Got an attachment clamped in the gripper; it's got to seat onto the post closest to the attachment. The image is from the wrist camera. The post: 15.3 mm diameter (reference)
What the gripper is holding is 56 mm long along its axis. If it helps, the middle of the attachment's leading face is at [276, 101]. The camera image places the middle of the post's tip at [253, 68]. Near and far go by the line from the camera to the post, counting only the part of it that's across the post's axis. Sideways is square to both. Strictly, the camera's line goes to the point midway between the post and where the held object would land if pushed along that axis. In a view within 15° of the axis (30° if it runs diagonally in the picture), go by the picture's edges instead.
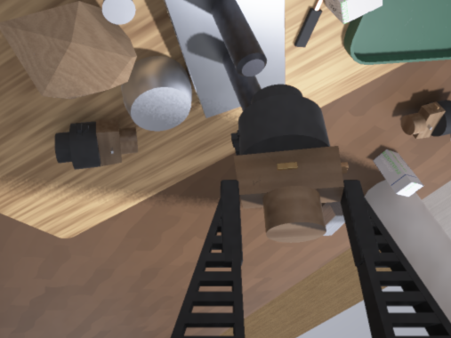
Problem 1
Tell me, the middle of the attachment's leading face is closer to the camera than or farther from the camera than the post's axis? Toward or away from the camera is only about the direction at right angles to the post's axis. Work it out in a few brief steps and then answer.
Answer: Leading end at [276, 101], post at [253, 68]
Gap along the axis ≈ 24.8 mm
Pushed straight on, it lands at [256, 61]
Its miss has a component of 4.8 px closer to the camera
Scale that way ≈ 1.38 px/mm
Offset = 4.8 / 1.38 = 3.5 mm
Answer: closer
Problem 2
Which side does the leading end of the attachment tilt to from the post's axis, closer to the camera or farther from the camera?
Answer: farther
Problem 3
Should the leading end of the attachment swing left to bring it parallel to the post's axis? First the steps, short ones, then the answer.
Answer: Leading end at [276, 101]
50 mm back along its center line: [293, 215]
If it were straight, that would be at [331, 210]
The difference has a component of 35.7 px left
At about 2.96 px/mm, that's 35.7 / 2.96 = 12.1 mm
Its back end leans asin(12.1 / 50) = 14° that way, so its leading end points right
Answer: yes
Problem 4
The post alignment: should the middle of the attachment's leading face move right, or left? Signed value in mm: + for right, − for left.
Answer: -2.9
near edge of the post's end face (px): [249, 61]
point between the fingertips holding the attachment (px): [288, 184]
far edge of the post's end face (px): [256, 74]
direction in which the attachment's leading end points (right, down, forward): [0.00, -0.80, 0.60]
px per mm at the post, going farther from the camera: 1.4
